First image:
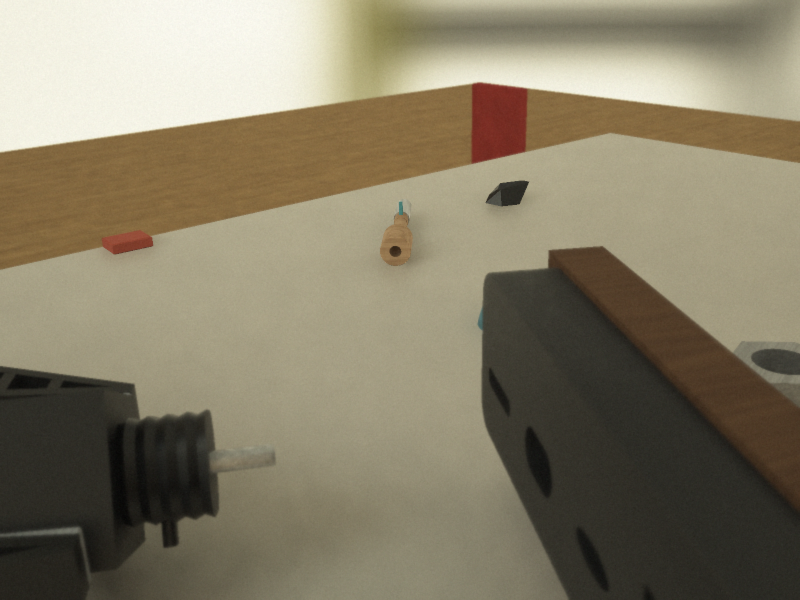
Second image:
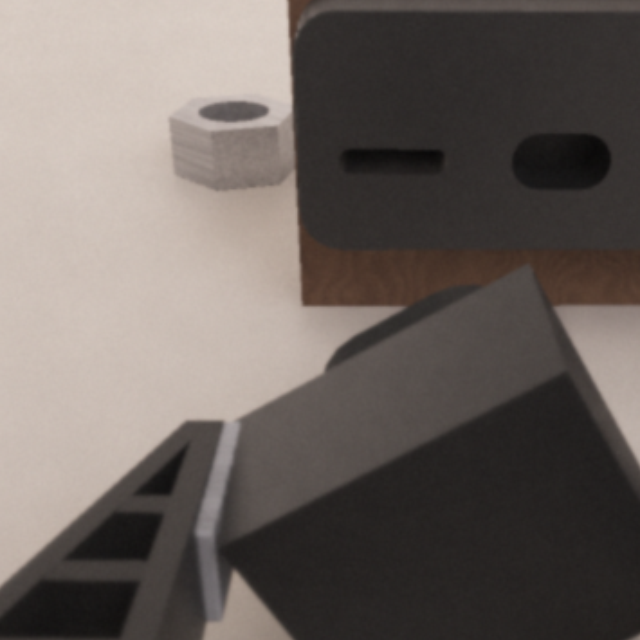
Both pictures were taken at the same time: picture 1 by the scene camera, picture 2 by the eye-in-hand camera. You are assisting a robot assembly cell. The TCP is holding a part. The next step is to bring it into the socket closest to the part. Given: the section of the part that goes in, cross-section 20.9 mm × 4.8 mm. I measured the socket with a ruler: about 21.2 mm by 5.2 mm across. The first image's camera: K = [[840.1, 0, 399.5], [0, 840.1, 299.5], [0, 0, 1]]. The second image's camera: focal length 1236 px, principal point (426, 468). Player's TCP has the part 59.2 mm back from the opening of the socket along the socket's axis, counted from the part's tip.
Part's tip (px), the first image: (274, 453)
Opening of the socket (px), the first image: (499, 391)
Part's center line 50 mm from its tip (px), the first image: (65, 479)
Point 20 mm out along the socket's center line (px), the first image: (423, 398)
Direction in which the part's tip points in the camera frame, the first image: [0.98, -0.09, 0.17]
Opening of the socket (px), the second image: (392, 161)
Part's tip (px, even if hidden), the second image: (427, 335)
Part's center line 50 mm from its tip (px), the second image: (455, 510)
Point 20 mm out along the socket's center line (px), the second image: (393, 197)
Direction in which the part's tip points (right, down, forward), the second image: [-0.07, -0.54, 0.84]
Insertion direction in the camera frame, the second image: [-0.03, -0.54, 0.84]
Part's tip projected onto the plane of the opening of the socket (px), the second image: (419, 203)
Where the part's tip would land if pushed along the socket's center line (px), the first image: (503, 430)
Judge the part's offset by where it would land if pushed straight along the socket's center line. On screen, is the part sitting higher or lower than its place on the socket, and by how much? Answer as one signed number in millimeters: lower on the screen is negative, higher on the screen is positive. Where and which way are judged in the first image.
-10.2 mm
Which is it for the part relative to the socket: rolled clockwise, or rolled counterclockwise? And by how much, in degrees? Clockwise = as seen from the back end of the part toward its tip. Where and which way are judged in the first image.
Counterclockwise, 30 deg
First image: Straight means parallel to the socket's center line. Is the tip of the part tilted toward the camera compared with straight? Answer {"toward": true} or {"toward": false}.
{"toward": false}
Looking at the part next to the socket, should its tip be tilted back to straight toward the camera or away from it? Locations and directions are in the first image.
Its tip should be tilted back toward the camera.
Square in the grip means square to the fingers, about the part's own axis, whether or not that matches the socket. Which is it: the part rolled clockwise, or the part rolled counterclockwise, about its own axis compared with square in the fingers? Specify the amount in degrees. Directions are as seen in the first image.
Counterclockwise, 30 deg
